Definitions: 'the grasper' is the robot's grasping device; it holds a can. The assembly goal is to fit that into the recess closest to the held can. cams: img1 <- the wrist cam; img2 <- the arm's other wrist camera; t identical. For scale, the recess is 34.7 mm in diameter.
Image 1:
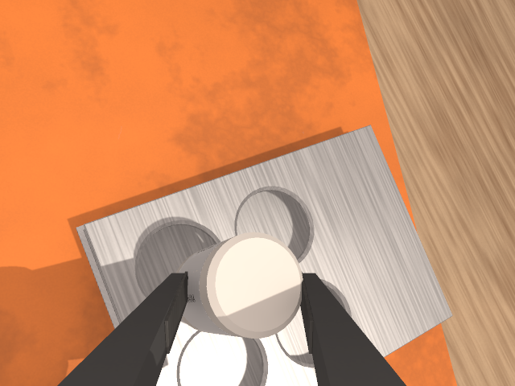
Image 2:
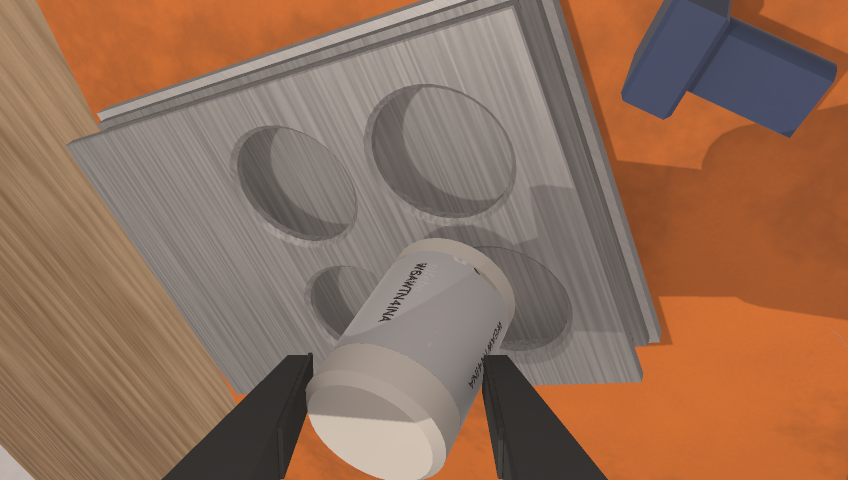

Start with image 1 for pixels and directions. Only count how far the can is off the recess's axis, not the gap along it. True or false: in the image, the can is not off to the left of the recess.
True
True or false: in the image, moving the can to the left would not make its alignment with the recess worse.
True
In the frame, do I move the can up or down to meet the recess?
up
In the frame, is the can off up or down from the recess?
down
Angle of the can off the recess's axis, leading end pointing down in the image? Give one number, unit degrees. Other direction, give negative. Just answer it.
1
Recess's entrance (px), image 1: (182, 266)
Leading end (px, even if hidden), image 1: (211, 290)
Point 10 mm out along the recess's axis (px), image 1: (188, 264)
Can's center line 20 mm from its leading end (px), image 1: (228, 287)
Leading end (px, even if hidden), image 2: (456, 286)
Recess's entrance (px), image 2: (500, 305)
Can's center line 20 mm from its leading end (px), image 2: (424, 340)
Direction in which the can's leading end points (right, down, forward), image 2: [0.39, -0.57, 0.72]
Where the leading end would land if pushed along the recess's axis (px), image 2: (465, 268)
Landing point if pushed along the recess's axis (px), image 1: (206, 290)
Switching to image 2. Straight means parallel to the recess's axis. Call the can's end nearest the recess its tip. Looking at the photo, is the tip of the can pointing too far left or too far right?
It's pointing too far right.
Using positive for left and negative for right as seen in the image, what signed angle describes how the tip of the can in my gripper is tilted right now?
-3°
